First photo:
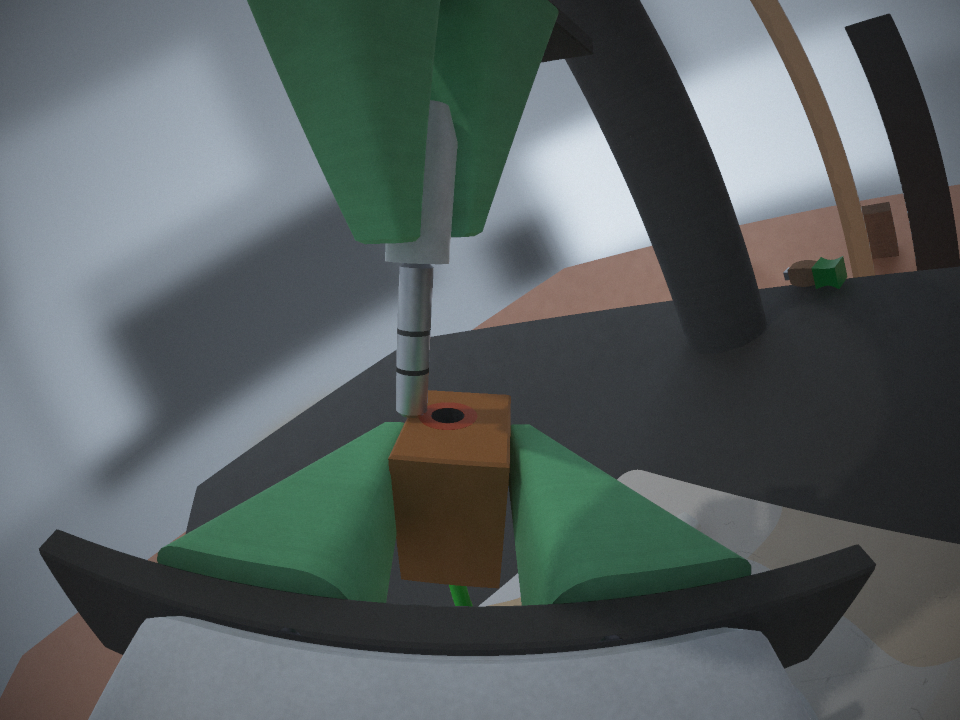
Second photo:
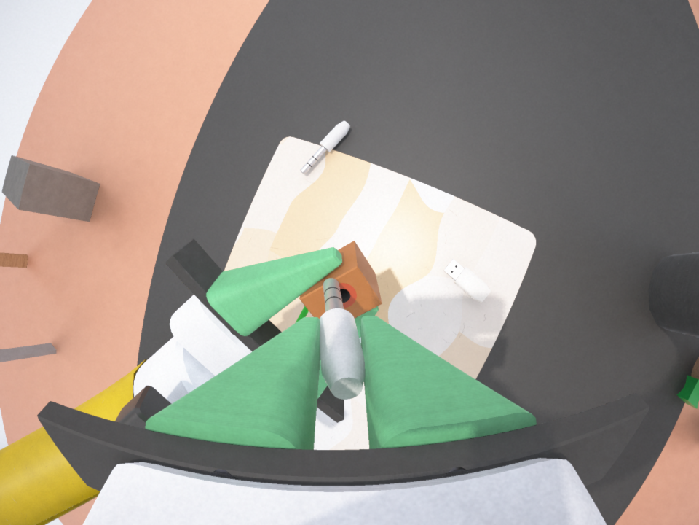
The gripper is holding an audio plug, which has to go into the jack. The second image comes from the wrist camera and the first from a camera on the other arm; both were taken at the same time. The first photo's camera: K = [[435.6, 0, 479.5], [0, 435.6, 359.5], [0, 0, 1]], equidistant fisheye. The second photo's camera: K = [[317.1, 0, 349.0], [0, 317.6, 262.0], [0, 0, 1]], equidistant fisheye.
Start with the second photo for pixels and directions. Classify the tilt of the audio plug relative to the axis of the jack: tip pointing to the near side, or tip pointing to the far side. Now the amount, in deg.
1° to the far side
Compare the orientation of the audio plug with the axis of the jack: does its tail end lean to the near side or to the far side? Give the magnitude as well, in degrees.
1° to the near side
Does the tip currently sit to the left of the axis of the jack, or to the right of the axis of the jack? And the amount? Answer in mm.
4.9 mm left
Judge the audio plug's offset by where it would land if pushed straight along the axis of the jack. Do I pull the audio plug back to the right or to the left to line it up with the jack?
right
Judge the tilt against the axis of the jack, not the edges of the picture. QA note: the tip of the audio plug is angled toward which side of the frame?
Left
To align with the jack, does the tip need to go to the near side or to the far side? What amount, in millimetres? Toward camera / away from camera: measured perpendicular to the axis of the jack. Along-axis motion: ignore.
5.4 mm to the far side
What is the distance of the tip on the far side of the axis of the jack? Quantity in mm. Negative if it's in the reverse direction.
-5.4
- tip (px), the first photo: (411, 413)
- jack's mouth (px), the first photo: (447, 415)
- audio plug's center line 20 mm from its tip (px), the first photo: (414, 315)
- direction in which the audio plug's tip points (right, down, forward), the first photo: [-0.07, 0.96, 0.27]
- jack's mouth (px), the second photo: (342, 295)
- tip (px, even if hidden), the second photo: (330, 284)
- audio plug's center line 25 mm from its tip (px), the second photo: (335, 316)
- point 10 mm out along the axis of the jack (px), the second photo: (342, 308)
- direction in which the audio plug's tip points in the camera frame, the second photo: [-0.12, -0.37, 0.92]
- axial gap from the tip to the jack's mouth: 0.4 mm
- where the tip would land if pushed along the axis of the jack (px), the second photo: (330, 283)
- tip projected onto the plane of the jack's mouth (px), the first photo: (411, 415)
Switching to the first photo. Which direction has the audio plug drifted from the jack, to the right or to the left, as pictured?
It has drifted to the left.
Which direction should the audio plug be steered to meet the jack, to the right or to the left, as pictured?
It should be steered to the right.
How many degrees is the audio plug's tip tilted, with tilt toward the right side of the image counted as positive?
-3°
